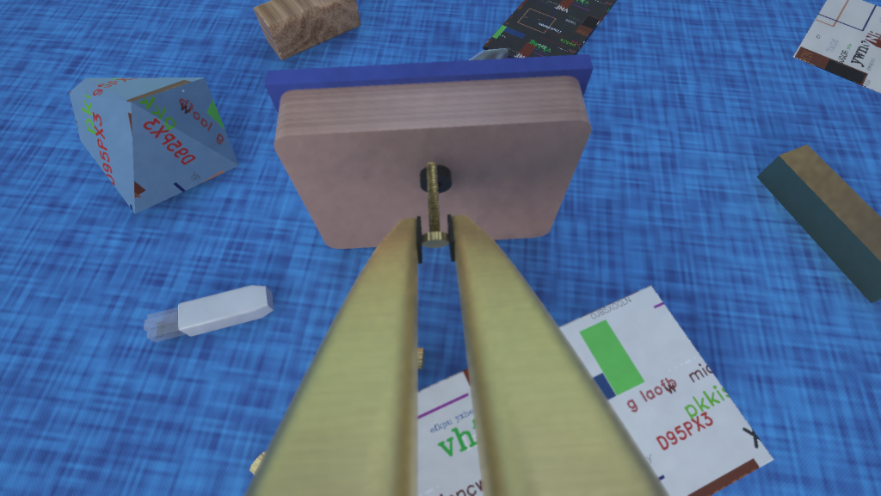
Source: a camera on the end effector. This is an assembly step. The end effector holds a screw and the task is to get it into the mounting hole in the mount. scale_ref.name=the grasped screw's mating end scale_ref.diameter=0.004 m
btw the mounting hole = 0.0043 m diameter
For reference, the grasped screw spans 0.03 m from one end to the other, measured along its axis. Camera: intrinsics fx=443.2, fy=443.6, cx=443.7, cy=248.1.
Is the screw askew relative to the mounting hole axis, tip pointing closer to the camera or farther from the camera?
closer
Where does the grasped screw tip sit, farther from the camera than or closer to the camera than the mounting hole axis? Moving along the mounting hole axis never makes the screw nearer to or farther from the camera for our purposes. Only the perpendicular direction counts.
closer
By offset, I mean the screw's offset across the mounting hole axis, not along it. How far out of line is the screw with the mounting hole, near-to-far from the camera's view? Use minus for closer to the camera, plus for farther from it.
-13.3 mm
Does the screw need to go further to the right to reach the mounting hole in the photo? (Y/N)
Y
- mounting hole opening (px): (436, 184)
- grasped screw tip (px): (431, 164)
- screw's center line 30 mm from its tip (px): (435, 242)
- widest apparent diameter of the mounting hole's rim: 11 px
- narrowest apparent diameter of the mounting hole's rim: 6 px
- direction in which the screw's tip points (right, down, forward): [-0.05, -0.95, 0.30]
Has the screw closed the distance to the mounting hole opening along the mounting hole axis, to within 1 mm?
yes
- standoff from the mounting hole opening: 0.4 mm
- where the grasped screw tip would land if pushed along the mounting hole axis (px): (431, 163)
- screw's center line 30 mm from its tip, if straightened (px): (435, 237)
